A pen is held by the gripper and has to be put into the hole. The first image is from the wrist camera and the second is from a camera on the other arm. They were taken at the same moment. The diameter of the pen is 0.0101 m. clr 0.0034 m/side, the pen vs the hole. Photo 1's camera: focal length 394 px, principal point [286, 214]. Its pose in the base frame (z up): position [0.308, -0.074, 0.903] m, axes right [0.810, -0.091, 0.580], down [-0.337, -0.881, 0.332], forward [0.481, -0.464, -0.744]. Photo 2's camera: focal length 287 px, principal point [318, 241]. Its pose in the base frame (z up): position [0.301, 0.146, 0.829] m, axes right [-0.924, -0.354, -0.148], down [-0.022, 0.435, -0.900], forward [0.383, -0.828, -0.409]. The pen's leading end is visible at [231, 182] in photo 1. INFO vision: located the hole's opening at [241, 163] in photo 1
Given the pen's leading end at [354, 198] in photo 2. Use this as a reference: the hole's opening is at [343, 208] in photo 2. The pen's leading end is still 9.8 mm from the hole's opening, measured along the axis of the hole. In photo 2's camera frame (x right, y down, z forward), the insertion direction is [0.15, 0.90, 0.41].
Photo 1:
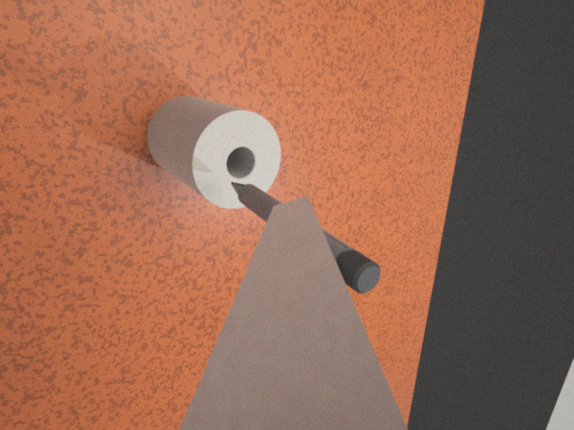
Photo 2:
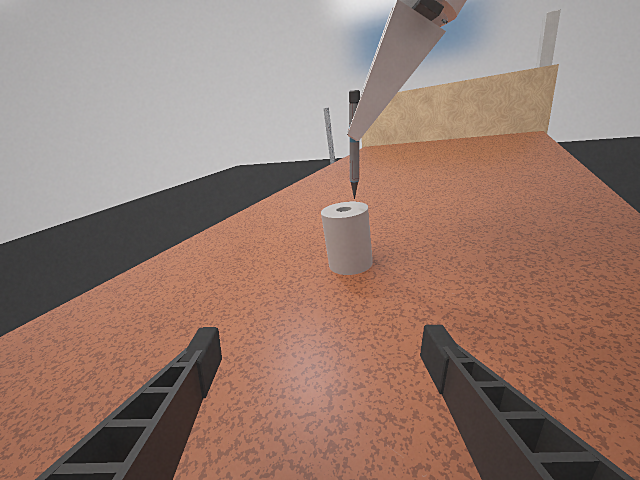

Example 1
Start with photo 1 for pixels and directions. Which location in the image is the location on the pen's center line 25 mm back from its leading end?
[252, 197]

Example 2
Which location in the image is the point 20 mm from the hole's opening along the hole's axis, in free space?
[261, 172]

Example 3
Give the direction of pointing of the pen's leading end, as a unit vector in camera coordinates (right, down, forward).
[-0.48, -0.32, 0.81]

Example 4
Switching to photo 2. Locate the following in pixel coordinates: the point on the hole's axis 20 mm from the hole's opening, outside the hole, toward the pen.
[341, 191]

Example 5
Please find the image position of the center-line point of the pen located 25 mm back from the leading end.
[354, 176]

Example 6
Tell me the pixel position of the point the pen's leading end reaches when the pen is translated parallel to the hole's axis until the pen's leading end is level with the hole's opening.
[355, 207]

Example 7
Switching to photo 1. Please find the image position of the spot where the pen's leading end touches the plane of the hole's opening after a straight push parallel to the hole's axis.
[222, 177]

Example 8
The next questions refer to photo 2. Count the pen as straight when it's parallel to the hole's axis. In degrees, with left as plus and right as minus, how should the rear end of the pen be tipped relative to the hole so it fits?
+5°

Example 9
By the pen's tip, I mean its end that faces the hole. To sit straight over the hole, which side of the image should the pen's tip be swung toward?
Right

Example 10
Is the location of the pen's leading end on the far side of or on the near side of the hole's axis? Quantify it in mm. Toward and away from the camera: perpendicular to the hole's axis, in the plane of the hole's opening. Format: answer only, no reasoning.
1.0 mm to the far side

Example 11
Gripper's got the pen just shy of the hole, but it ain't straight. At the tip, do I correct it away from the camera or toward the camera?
Toward

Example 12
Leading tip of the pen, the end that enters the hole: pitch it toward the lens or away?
Toward the lens

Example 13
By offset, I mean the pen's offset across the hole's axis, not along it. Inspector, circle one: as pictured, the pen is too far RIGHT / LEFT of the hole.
Right

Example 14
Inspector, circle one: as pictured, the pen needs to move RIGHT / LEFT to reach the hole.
Left
